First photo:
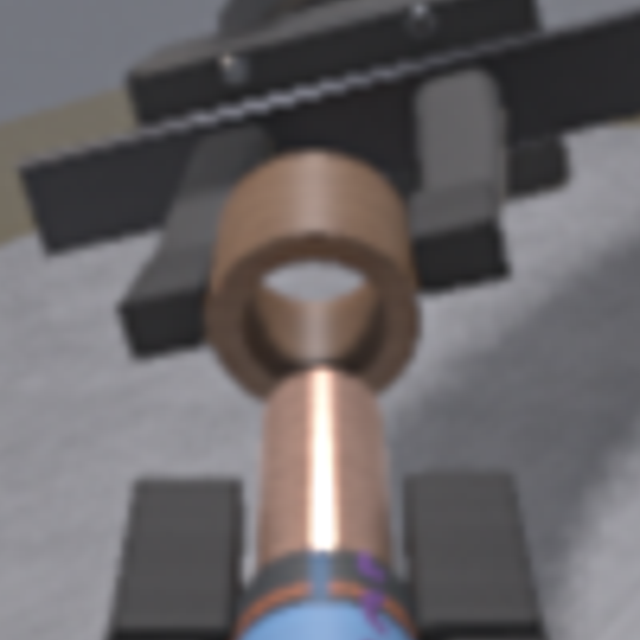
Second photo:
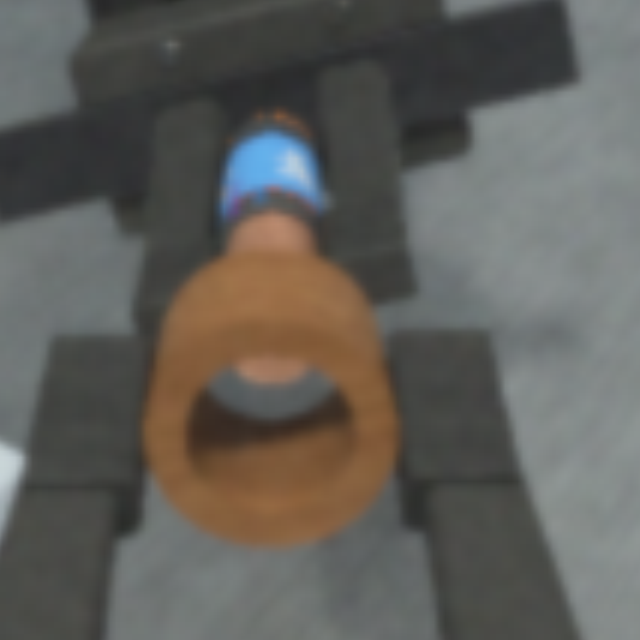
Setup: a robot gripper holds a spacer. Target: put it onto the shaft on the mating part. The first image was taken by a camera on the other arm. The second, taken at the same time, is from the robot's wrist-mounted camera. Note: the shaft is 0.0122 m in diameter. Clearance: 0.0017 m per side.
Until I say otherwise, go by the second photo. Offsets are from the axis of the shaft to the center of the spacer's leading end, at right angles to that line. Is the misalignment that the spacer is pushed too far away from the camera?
No
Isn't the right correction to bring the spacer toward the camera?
No
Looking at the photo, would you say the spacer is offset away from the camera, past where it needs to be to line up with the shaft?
No
